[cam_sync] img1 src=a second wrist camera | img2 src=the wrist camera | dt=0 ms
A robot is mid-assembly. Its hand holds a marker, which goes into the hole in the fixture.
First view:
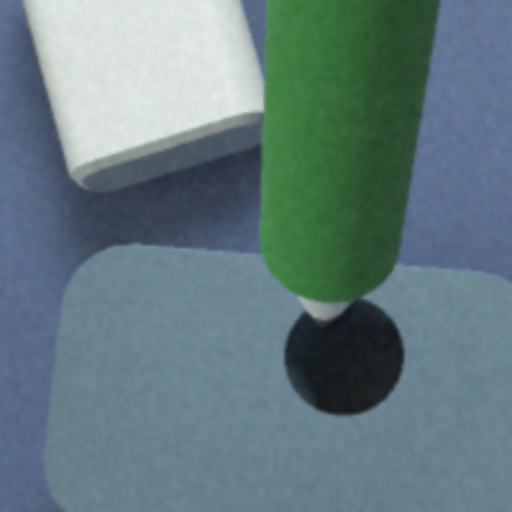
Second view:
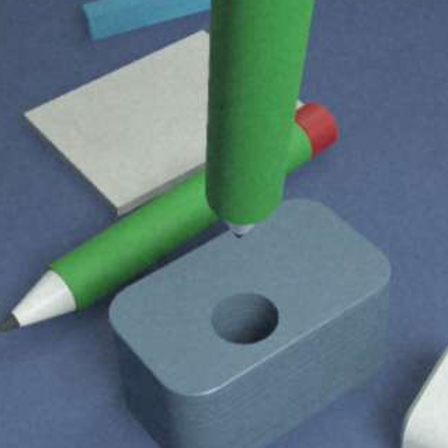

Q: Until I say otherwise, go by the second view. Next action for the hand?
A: Swing the marker's top 4° left and 20° away from the camera, pivoting on its bottom. Move the marker 1.2 mm away from the camera. Then guide it straight in.

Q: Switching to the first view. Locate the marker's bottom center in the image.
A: (322, 320)

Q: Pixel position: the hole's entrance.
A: (343, 355)

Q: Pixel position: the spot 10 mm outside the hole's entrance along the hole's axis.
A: (336, 347)

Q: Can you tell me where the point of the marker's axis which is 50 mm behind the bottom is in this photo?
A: (340, 132)

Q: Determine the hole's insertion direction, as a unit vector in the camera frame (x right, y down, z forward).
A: [0.17, 0.17, 0.97]

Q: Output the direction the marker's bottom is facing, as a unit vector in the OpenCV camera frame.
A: [0.00, 0.46, 0.89]

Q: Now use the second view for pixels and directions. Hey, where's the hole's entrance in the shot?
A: (244, 317)

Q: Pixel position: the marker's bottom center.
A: (238, 235)

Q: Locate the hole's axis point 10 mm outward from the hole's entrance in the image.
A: (243, 293)

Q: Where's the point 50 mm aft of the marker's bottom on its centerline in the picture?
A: (249, 131)

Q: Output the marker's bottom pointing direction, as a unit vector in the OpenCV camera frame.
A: [0.00, 0.46, 0.89]

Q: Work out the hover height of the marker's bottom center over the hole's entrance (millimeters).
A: 33.0 mm

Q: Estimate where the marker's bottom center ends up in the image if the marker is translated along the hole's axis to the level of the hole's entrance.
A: (245, 321)

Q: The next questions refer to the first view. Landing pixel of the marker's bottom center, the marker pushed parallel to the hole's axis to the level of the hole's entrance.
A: (349, 349)
